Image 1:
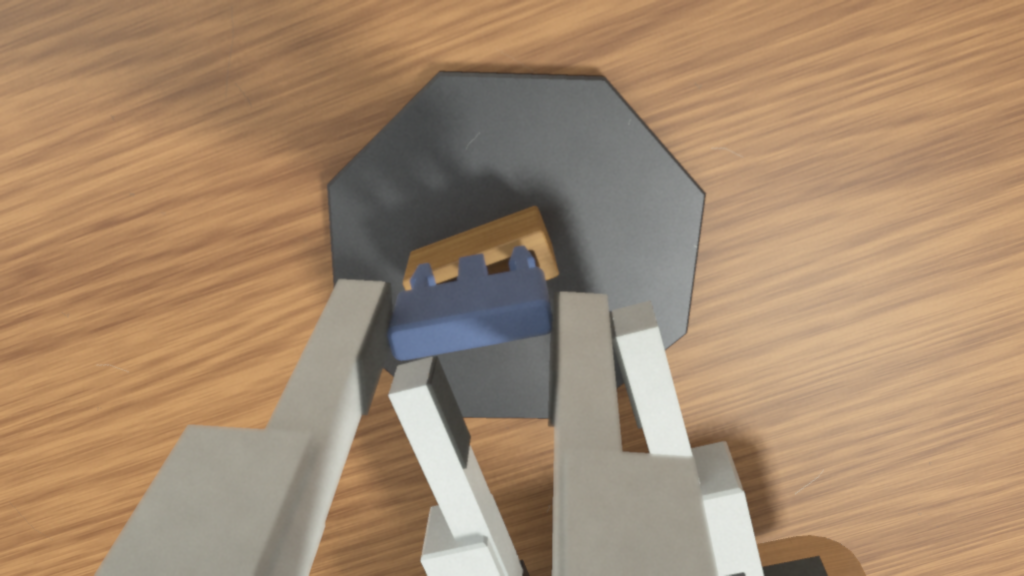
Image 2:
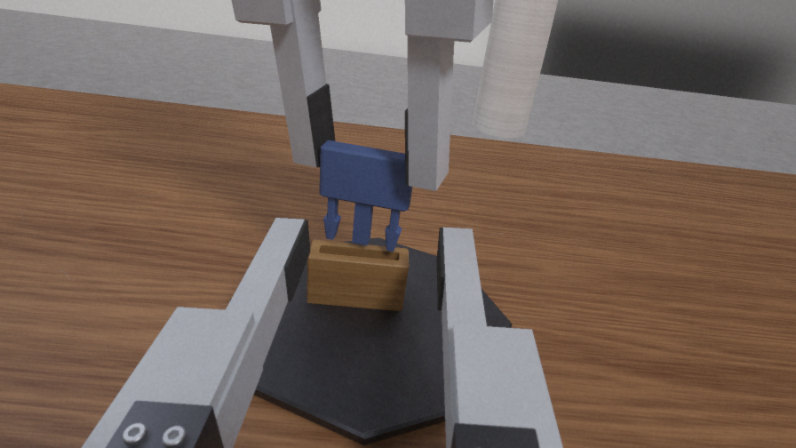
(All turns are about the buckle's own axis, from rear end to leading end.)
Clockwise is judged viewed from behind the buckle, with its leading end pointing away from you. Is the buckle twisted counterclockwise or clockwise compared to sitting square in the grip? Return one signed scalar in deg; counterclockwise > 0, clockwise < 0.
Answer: 13
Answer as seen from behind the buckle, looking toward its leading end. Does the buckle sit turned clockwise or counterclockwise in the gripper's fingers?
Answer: counterclockwise
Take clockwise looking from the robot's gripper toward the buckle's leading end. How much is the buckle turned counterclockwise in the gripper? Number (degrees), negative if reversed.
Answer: 13
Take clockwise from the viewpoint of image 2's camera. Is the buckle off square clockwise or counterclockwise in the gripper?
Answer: counterclockwise
